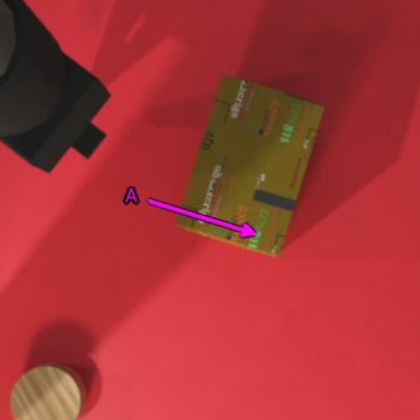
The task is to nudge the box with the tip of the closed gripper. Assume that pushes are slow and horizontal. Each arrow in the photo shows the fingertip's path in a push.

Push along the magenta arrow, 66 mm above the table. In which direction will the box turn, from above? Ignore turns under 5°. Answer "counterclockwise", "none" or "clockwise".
counterclockwise
